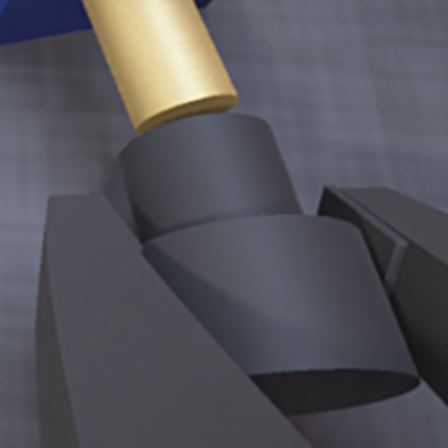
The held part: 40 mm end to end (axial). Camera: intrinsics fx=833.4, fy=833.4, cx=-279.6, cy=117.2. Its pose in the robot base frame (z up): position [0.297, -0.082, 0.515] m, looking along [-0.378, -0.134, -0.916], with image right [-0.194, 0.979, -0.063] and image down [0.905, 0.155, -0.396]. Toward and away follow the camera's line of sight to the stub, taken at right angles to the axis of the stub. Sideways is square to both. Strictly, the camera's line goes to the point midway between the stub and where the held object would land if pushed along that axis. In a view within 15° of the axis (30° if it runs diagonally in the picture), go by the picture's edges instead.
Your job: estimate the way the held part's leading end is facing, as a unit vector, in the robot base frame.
[-0.97, -0.20, -0.12]
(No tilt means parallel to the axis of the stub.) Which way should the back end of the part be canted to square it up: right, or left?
It should be canted right.
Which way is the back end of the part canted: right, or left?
It's canted left.
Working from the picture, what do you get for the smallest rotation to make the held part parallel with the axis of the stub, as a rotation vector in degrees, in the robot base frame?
[-2, 6, 10]
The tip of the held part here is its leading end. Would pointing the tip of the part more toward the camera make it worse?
No
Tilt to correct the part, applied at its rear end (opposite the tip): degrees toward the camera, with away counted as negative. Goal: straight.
-10.7°
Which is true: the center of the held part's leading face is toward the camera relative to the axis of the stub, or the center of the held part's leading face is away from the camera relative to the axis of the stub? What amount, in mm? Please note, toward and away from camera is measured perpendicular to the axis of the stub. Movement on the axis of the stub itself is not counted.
away, 1.5 mm
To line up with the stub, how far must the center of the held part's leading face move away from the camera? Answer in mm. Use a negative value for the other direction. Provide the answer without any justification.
-1.5
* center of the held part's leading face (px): (192, 146)
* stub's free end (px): (186, 115)
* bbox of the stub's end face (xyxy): [135, 94, 238, 135]
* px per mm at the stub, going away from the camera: 1.6
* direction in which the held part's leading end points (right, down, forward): [0.01, -0.87, 0.50]
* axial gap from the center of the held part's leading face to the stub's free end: 4.9 mm
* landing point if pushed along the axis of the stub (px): (180, 120)
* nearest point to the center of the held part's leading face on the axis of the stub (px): (197, 142)
